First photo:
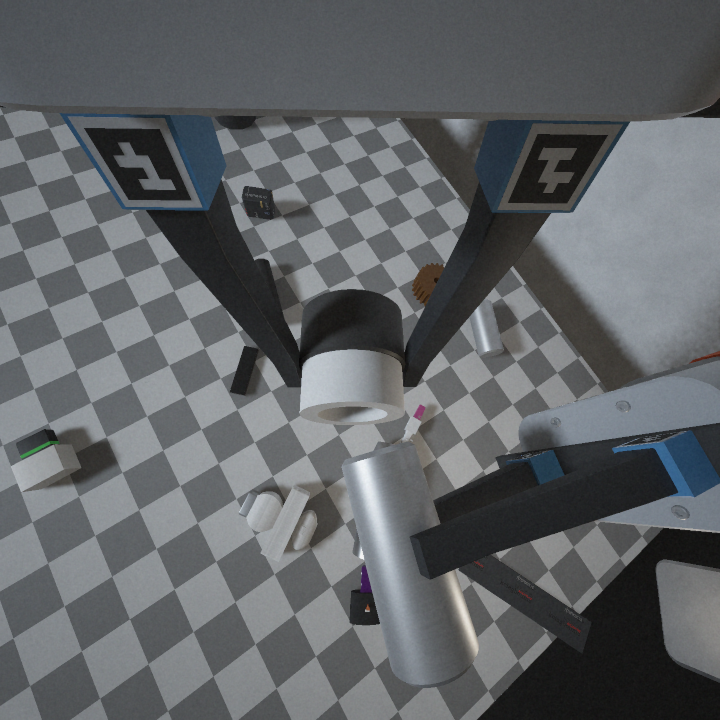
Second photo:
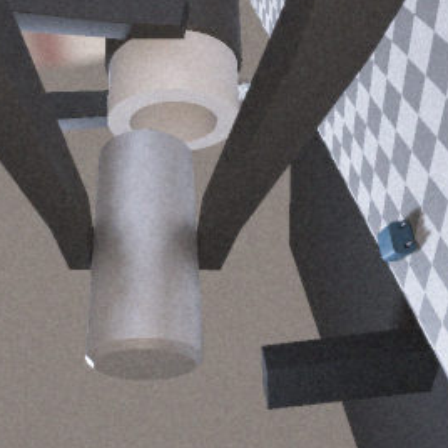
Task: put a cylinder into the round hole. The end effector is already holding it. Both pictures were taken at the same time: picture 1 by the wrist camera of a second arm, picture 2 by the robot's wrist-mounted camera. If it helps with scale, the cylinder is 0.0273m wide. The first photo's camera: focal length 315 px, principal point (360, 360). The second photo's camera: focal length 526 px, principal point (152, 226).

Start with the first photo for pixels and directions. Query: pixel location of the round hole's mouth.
(352, 415)

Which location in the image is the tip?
(376, 450)

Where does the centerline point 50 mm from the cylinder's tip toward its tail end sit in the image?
(422, 611)

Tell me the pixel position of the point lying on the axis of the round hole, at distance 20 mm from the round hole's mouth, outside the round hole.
(352, 468)

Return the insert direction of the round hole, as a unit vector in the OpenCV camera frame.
[-0.01, -0.92, 0.38]

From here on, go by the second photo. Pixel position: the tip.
(145, 156)

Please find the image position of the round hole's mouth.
(173, 123)

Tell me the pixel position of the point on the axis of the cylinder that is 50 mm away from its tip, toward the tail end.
(144, 316)

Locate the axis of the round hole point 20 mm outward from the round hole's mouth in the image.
(173, 183)

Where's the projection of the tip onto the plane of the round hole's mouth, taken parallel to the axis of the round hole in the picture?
(146, 112)

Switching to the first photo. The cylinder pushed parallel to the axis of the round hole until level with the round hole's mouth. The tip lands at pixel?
(375, 411)

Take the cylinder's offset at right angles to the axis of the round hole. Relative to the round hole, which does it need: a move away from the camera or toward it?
away

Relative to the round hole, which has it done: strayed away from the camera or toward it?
toward

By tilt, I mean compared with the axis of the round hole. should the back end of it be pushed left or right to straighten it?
left

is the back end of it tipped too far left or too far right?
right

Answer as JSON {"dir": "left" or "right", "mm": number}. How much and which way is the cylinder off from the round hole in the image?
{"dir": "right", "mm": 9}

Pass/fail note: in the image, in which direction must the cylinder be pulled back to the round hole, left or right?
Left

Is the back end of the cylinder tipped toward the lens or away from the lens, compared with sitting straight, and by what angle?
Away from the lens, 5°

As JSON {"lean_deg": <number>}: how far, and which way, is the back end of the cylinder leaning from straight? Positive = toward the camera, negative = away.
{"lean_deg": -5}

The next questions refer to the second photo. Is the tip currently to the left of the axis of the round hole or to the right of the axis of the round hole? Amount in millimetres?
left, 8 mm

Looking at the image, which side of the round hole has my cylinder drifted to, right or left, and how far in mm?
Left, 8 mm
